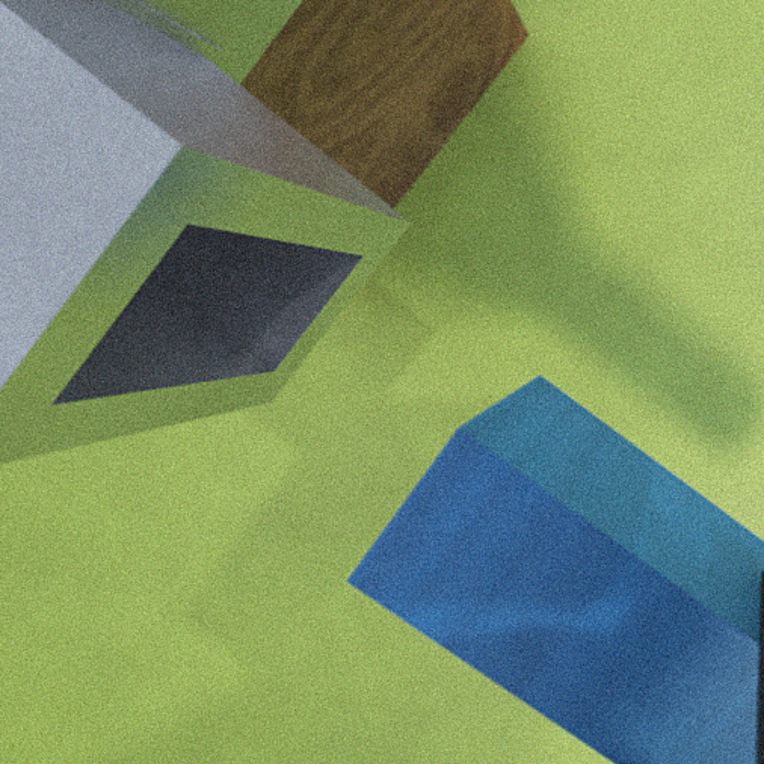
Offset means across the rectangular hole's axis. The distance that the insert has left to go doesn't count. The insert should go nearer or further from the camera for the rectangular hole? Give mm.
Nearer, 4.8 mm.

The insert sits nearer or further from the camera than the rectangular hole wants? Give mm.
Further, 4.8 mm.

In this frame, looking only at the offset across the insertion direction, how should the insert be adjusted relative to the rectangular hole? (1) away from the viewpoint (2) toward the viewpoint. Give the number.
2

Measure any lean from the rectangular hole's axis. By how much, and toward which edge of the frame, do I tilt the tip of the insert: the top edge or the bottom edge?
2° toward the top edge

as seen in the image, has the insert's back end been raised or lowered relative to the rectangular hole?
it's been raised.

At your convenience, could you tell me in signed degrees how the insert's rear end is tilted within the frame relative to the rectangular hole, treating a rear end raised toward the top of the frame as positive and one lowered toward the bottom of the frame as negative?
+2°

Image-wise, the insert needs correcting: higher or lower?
Lower

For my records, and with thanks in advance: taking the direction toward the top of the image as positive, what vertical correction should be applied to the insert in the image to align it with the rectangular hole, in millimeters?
-2.2 mm

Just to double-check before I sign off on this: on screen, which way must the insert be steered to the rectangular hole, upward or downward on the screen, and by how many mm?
Downward, 2.2 mm
